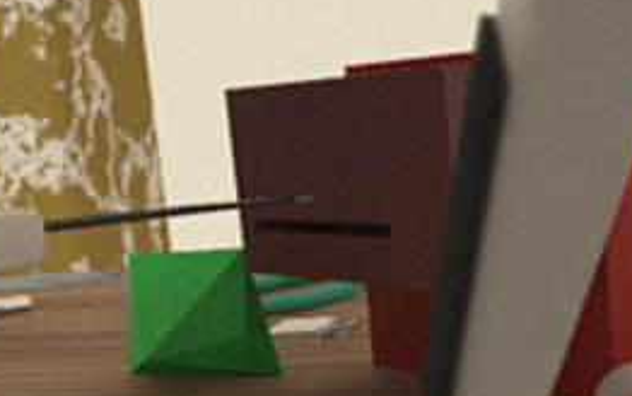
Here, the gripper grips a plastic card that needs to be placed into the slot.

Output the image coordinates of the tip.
(247, 202)
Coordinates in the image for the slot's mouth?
(317, 227)
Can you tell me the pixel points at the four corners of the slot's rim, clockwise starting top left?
(253, 219), (389, 224), (390, 237), (254, 230)
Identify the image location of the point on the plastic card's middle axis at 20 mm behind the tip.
(163, 212)
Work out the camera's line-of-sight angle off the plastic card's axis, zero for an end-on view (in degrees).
61
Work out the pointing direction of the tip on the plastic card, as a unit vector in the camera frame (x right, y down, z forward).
[0.84, -0.19, 0.50]
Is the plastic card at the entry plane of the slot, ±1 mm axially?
No
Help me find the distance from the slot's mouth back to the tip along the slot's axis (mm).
16.0
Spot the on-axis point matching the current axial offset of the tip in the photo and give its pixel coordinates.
(254, 238)
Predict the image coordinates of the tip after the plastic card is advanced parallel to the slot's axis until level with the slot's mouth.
(310, 192)
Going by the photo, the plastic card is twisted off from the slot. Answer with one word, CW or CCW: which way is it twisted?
CCW
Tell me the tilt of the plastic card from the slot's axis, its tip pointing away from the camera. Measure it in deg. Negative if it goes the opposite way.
0
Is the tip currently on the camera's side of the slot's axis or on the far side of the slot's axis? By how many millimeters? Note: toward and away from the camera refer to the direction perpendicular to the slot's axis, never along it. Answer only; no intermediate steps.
0.6 mm to the far side
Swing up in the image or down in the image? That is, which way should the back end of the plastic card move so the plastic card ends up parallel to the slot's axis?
Down
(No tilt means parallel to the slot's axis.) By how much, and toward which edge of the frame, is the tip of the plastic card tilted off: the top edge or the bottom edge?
2° toward the bottom edge
